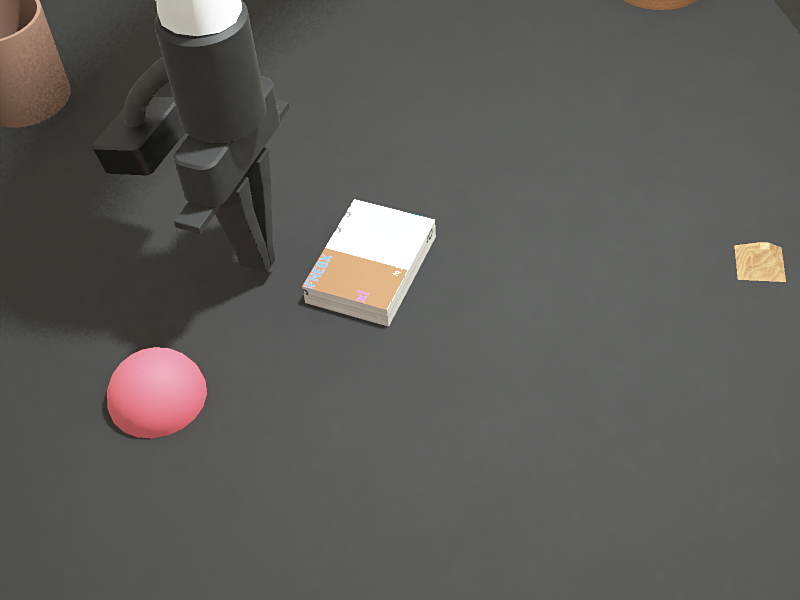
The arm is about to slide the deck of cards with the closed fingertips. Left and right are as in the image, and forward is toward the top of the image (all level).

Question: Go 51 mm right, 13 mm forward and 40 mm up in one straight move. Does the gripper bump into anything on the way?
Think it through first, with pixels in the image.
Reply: Path of the gripper's tip: (257, 262) to (322, 207)
Height above the table: 12 mm to 52 mm
Nothing is in the way.
Answer: No
